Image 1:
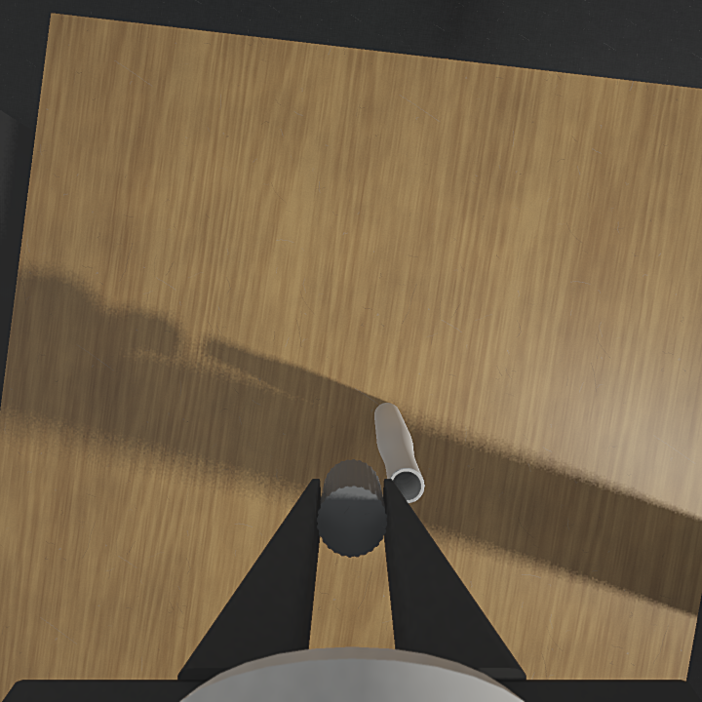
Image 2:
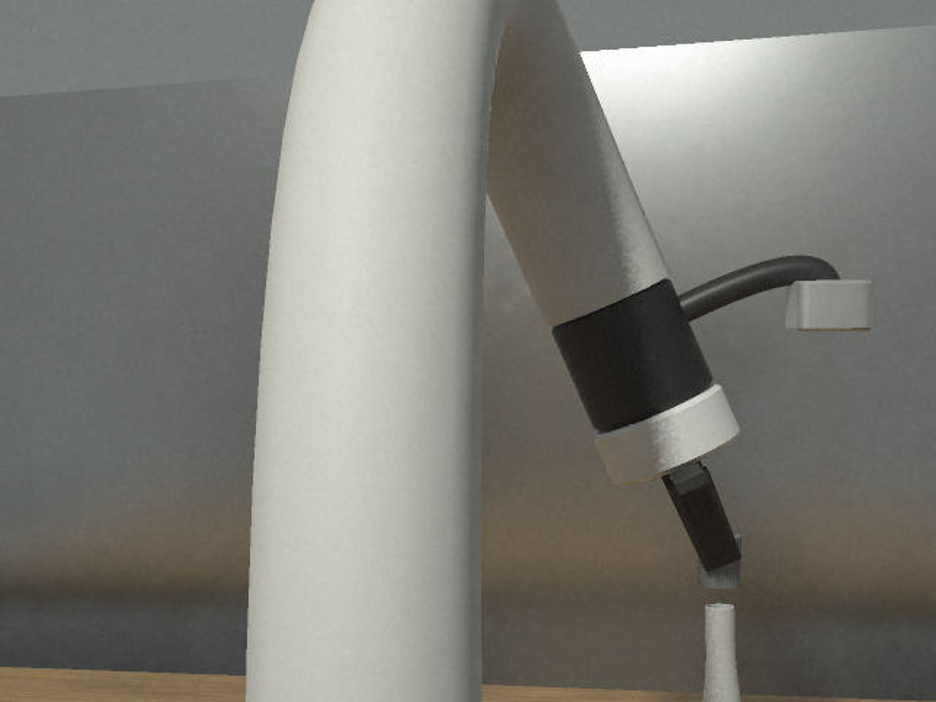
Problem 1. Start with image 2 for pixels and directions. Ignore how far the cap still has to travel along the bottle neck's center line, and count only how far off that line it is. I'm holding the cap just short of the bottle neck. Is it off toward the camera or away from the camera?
It's off away from the camera.
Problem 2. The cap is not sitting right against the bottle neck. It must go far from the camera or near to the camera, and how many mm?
Near to the camera, by 19.9 mm.
